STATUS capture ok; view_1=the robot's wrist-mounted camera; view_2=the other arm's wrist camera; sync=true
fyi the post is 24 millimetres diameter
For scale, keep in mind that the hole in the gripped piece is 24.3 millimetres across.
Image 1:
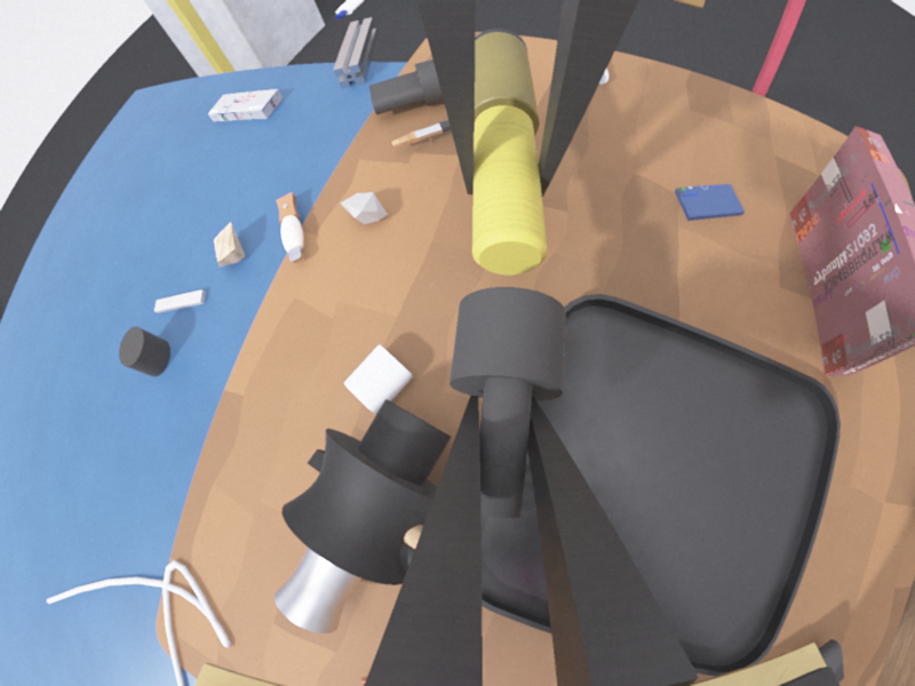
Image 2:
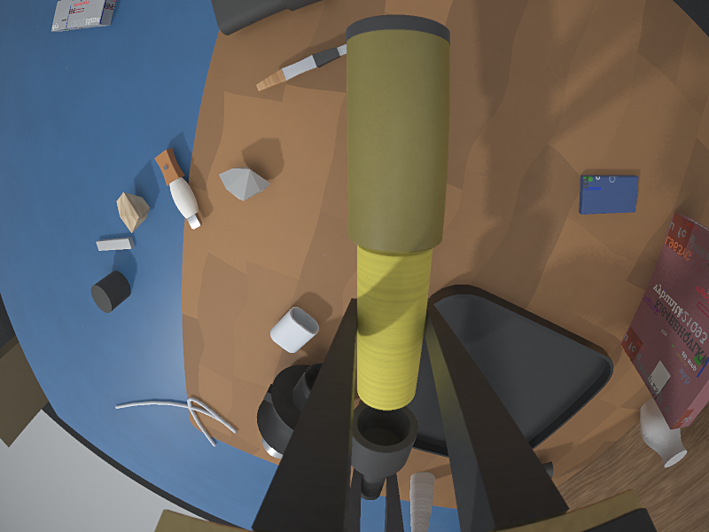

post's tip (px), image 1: (510,259)
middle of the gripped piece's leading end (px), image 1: (512,310)
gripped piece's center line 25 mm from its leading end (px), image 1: (505,393)
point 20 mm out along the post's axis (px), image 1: (511,315)
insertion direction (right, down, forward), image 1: [0.03, -0.93, 0.36]
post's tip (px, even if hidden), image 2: (386,392)
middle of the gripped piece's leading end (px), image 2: (383,423)
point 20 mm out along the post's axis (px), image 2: (383,421)
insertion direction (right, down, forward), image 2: [0.00, -0.92, -0.40]
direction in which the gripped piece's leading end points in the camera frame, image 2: [0.08, -0.89, -0.44]
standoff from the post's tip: 19.2 mm
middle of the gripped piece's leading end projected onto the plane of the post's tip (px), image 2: (386,395)
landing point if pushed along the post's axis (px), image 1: (510,255)
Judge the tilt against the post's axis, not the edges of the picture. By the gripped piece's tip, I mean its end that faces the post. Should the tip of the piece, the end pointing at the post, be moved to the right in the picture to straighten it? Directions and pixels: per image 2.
No
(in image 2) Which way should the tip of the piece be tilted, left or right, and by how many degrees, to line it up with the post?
Left, 5 degrees
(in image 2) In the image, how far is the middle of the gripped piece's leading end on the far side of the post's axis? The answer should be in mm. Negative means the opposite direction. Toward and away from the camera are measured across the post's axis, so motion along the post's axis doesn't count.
-1.8
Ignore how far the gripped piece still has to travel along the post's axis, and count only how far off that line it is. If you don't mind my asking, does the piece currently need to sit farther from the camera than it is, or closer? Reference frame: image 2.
farther
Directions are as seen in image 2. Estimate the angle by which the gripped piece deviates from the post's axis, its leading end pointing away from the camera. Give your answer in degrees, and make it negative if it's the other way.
-2
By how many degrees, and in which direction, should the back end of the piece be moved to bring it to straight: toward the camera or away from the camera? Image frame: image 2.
2°, toward the camera
